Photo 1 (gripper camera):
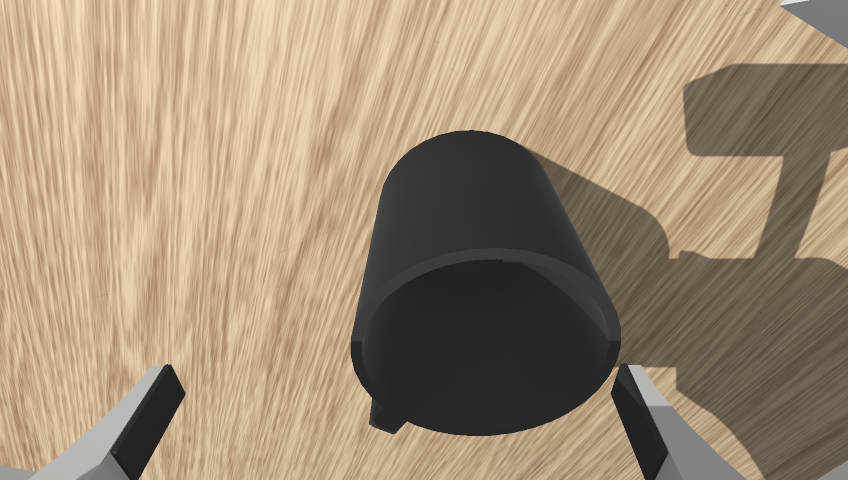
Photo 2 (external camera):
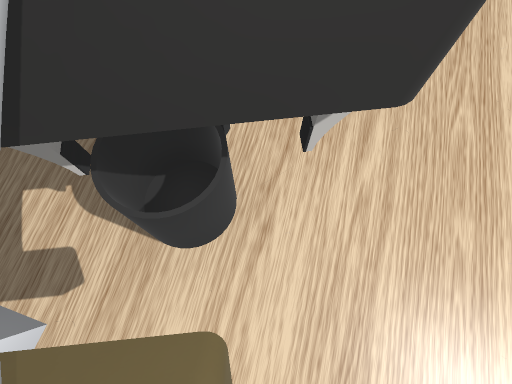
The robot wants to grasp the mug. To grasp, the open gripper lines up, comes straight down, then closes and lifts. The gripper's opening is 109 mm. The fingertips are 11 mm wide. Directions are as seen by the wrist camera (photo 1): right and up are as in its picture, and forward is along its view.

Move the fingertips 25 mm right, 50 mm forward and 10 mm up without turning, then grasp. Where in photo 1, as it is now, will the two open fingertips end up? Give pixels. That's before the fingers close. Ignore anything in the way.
[323, 307] and [623, 305]

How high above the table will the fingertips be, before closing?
57 mm

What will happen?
It's held firmly, and lifts cleanly.

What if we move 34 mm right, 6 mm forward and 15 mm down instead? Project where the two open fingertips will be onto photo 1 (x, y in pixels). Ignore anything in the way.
[320, 427] and [735, 427]

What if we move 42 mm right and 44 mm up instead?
[347, 206] and [786, 202]

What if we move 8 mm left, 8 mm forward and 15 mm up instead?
[166, 315] and [569, 313]

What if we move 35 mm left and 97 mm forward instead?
[219, 314] and [450, 313]
